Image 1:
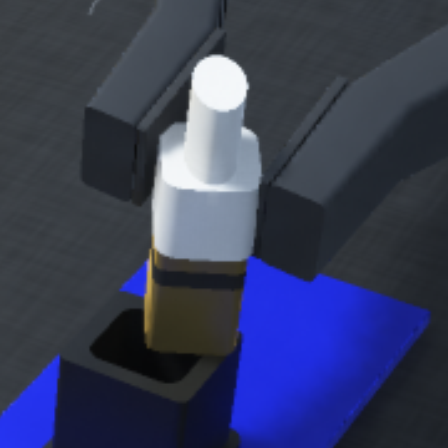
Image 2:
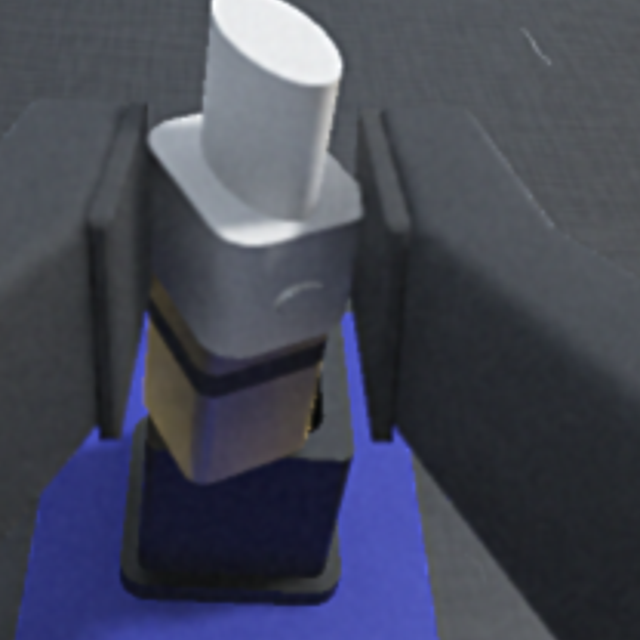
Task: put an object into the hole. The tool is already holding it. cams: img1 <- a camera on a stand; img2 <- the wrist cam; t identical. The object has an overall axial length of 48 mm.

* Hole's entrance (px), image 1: (151, 345)
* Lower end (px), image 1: (188, 328)
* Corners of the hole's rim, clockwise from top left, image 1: (128, 304), (219, 336), (175, 387), (83, 353)
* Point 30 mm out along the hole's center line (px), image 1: (168, 195)
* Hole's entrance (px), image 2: (251, 377)
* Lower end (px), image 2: (223, 422)
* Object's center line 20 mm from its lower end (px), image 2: (241, 286)
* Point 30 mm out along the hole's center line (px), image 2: (283, 166)
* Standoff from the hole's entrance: 0.2 mm
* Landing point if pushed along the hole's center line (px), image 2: (223, 423)
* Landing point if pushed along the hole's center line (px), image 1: (188, 329)

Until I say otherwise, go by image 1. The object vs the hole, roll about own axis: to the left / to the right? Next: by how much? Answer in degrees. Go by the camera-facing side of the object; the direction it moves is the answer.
28 degrees right

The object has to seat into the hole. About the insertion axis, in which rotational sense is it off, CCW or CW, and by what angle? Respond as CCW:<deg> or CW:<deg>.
CCW:28

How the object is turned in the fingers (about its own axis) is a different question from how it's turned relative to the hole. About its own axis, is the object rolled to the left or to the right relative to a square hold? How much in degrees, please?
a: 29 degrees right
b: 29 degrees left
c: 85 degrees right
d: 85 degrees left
a

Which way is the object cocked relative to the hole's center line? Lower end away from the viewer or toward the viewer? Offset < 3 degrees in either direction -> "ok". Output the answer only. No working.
ok

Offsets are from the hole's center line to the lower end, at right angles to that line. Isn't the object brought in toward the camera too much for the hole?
No

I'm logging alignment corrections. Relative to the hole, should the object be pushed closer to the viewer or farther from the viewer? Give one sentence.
It should be pushed closer to the viewer.

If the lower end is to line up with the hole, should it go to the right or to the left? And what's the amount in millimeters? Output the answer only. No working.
5.6 mm left
